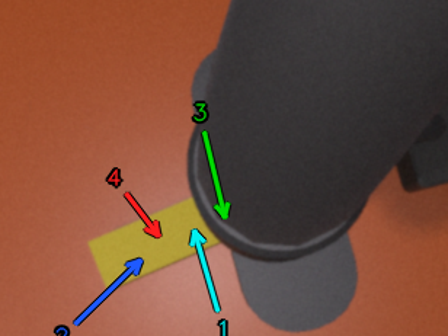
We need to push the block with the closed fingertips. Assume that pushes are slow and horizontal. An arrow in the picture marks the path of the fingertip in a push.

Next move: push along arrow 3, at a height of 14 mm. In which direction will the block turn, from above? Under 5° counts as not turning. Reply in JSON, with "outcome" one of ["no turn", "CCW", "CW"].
{"outcome": "CW"}
